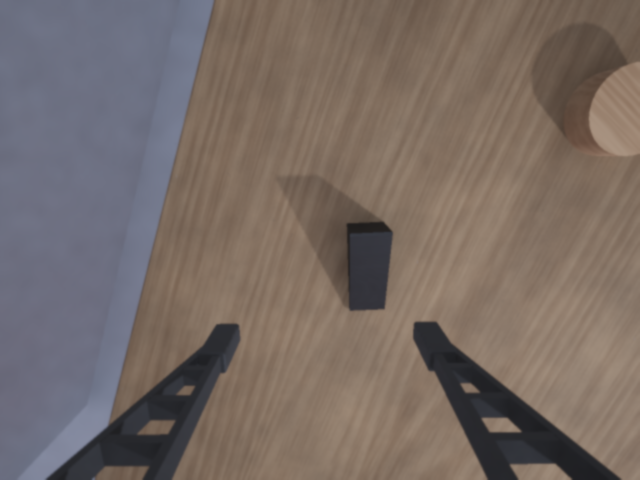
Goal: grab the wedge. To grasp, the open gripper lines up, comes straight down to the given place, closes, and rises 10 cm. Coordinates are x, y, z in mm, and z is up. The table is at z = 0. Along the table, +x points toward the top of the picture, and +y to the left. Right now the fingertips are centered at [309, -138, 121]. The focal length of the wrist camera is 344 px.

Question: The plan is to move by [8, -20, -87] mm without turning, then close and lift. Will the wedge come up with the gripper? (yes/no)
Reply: no

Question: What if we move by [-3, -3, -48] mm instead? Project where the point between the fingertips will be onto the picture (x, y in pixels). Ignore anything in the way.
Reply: [332, 291]

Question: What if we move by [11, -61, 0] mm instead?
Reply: [484, 305]
